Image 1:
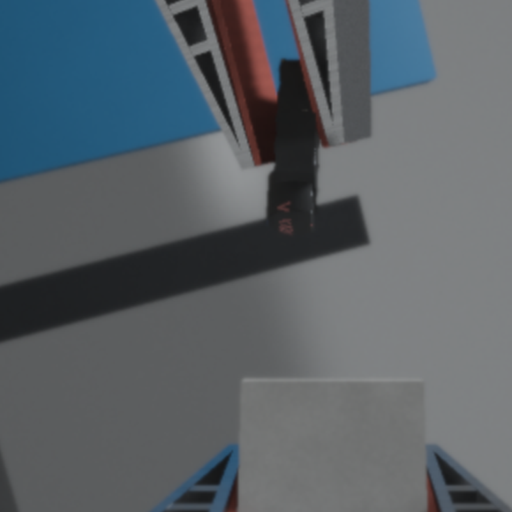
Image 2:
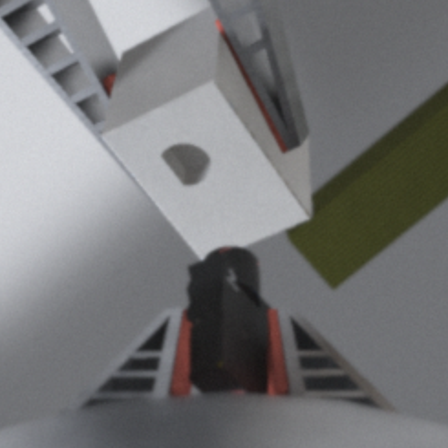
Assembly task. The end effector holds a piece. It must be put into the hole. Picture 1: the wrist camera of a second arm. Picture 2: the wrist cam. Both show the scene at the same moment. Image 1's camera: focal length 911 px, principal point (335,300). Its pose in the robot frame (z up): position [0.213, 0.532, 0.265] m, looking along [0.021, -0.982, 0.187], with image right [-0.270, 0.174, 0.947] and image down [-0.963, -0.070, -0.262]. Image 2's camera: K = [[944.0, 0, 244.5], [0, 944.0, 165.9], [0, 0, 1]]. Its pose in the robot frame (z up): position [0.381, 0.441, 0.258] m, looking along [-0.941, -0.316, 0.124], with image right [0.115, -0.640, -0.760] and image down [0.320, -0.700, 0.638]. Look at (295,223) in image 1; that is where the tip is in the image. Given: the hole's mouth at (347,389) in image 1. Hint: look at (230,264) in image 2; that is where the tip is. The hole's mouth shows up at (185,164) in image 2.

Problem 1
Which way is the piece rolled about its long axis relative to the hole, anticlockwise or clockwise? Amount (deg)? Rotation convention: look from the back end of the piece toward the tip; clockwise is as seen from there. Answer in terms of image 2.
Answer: 1 deg clockwise

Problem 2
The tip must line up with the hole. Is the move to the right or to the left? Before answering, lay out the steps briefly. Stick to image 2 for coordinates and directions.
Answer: Tip at (230,264), hole at (185,164)
Gap along the axis ≈ 29.4 mm
Pushed straight in, it lands at (235,164)
Its miss has a component of 50.3 px to the right
Scale that way ≈ 4.99 px/mm
Offset = 50.3 / 4.99 = 10.1 mm
Answer: left

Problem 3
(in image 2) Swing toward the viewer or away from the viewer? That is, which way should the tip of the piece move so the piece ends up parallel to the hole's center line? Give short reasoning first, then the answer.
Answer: If it were straight, the piece would be seen about 42° from end-on
It's seen about 49° from end-on
Its back end leans 49 - 42 = 7° away from the viewer, so its tip points toward the viewer
Answer: away

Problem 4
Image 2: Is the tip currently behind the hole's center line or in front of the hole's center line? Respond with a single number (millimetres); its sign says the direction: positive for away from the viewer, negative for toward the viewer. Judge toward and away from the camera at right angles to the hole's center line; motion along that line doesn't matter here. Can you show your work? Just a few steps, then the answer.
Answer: Image 2: tip at (230,264), hole at (185,164)
Image 1: tip at (295,223), hole at (347,389)
Let g be the gap along the axis, d the offset away from image 2's camera, and s the offset to the right in image 2
s ≈ 10.1 mm
In image 2 it looks 16.3 mm out along the axis: 0.6 g + 0.8 d - 0.04 s = 16.3
In image 1 it looks 28.5 mm out along the axis: 0.99 g - 0.1 d - 0.07 s = 28.5
Solving: g = 29.4 mm, d = -1.2 mm
Answer: -1.2
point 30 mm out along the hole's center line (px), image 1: (346,210)
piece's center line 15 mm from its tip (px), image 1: (298,145)
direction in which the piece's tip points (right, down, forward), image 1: [-0.03, 0.94, -0.33]
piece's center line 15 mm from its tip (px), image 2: (230,333)
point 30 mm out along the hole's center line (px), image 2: (172,266)
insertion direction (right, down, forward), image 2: [0.02, -0.60, 0.80]
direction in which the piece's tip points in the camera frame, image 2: [-0.01, -0.68, 0.74]
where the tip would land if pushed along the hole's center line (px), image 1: (293,393)

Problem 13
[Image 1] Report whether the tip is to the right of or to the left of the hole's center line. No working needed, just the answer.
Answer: left

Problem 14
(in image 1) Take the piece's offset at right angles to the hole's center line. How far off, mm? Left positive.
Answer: 8.7 mm
